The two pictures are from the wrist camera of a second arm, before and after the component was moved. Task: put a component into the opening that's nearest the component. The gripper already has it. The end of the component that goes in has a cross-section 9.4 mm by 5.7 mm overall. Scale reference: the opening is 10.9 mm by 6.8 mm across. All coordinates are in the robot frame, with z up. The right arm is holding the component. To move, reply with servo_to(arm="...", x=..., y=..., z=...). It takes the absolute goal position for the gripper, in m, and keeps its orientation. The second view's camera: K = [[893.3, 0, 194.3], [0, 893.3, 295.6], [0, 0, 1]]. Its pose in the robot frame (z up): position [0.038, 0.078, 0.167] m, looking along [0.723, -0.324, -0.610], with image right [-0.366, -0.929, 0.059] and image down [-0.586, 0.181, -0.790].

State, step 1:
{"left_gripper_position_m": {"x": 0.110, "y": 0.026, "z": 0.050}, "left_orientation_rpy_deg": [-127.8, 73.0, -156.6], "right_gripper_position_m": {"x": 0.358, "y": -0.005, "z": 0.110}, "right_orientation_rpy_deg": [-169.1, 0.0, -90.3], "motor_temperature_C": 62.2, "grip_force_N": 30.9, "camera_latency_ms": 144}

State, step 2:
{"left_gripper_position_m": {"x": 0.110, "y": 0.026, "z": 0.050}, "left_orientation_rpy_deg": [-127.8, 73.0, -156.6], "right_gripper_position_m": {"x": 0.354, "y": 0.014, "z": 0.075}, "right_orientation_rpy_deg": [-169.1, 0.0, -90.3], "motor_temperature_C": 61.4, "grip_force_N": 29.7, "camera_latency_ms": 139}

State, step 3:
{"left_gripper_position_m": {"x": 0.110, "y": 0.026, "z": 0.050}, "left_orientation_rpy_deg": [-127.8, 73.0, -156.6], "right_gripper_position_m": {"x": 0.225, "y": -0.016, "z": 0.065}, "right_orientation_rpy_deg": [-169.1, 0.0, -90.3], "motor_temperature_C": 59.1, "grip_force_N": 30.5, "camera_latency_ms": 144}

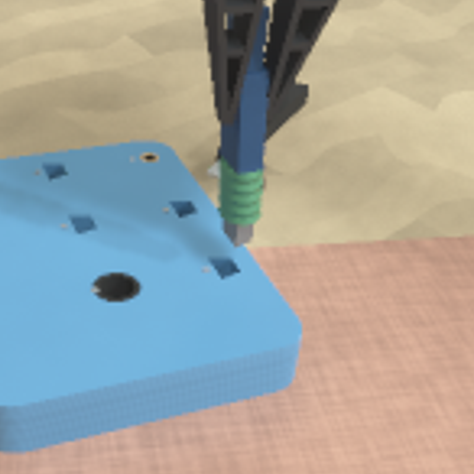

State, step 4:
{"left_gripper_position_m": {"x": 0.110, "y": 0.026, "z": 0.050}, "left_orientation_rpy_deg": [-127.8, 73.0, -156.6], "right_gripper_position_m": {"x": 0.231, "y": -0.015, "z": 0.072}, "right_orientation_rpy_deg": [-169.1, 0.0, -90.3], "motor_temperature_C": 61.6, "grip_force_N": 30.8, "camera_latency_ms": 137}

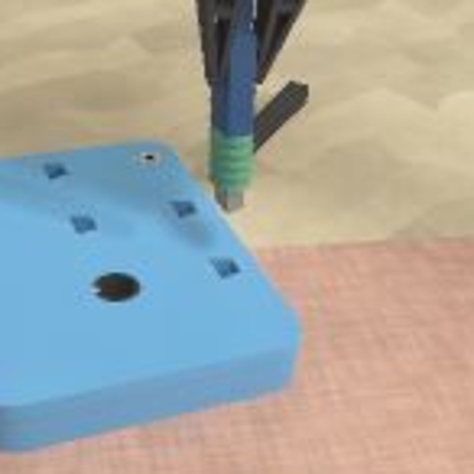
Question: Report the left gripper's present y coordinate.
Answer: 0.026 m
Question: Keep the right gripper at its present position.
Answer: servo_to(arm="right", x=0.231, y=-0.015, z=0.072)
